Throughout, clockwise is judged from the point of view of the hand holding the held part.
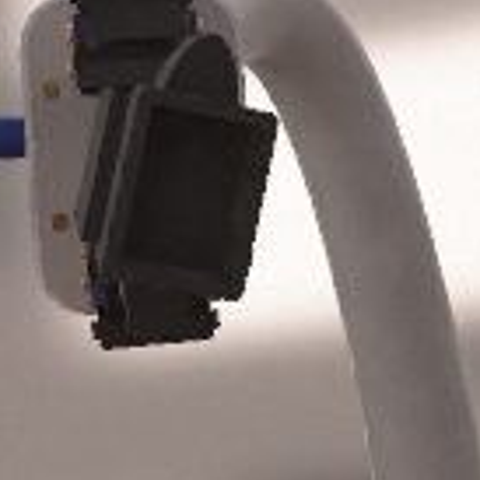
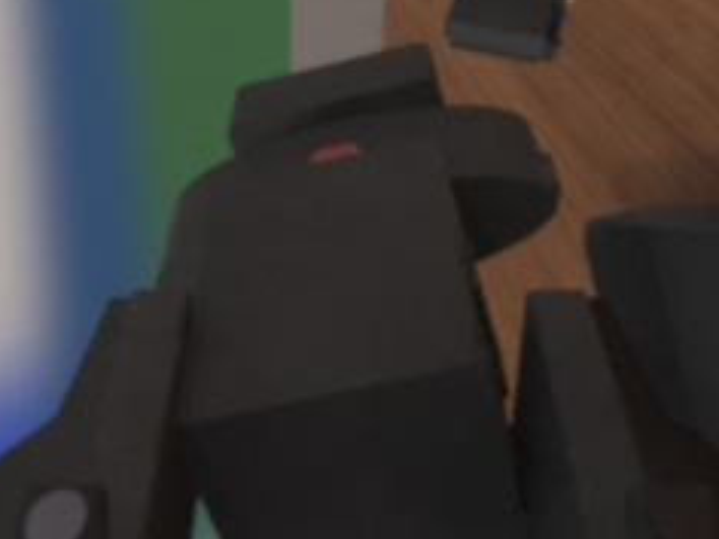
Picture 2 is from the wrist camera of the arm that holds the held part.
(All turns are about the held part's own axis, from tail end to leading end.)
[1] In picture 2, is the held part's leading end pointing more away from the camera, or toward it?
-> Away

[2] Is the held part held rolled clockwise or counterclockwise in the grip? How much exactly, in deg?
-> Counterclockwise, 16°

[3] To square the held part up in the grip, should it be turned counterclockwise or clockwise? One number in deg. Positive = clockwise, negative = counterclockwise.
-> +16
